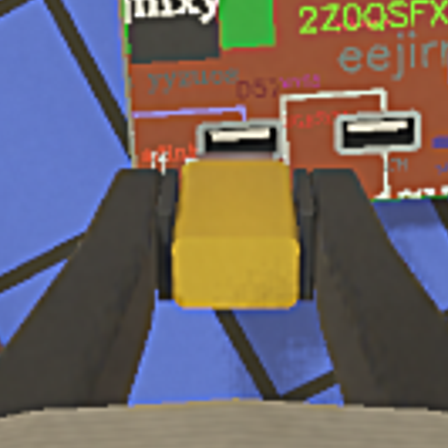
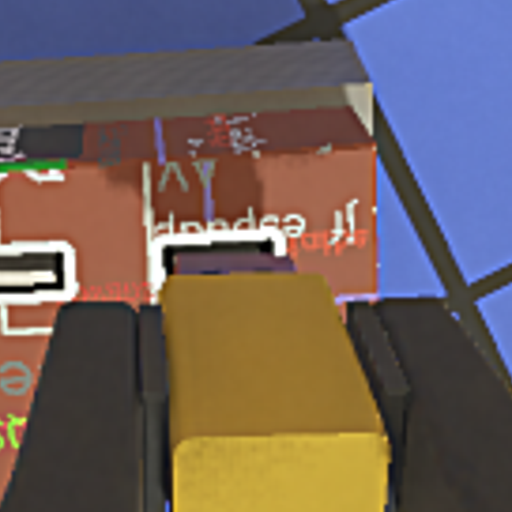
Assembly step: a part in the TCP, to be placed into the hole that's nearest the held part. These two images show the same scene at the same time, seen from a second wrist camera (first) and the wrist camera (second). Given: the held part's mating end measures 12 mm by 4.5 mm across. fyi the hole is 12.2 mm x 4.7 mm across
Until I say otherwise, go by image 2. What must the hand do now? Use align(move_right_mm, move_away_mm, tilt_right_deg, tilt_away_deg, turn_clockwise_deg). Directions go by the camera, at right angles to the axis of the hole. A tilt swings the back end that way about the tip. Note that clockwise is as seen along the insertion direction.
align(-1.2, 1.6, 0, 0, -4)
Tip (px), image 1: (235, 166)
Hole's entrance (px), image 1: (240, 141)
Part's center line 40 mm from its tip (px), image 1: (235, 259)
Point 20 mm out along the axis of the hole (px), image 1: (241, 178)
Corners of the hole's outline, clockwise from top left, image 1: (202, 129), (276, 125), (278, 152), (204, 157)
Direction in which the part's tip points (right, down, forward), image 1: [0.00, -0.22, 0.97]
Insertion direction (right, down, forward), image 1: [0.00, -0.22, 0.97]
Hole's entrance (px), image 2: (218, 261)
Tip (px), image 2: (232, 273)
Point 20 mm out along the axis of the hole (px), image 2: (233, 335)
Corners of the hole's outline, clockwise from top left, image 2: (161, 244), (273, 237), (274, 277), (163, 285)
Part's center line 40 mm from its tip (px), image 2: (273, 461)
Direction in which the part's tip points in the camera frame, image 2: [0.00, -0.17, 0.98]
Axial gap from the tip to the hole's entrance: 8.4 mm
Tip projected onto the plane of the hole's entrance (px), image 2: (226, 245)
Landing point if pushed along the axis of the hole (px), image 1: (235, 151)
